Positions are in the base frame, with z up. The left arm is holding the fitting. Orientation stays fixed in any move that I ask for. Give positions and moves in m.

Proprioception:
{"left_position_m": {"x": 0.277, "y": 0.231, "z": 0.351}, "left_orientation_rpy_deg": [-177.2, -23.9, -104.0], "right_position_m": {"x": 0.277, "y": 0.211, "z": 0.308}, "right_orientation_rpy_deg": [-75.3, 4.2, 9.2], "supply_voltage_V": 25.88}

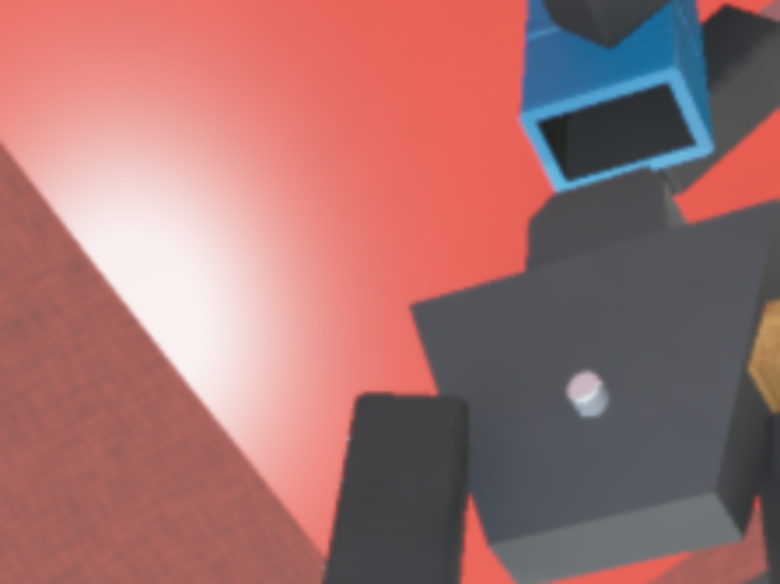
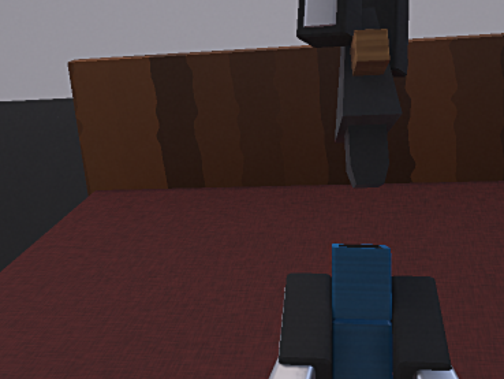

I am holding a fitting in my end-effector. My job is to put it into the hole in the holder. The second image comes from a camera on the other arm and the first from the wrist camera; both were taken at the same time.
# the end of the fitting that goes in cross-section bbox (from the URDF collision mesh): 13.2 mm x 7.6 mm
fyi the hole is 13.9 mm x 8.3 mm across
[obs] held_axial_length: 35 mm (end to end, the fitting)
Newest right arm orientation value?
[-75.3, 4.2, 9.2]

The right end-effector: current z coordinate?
0.308 m
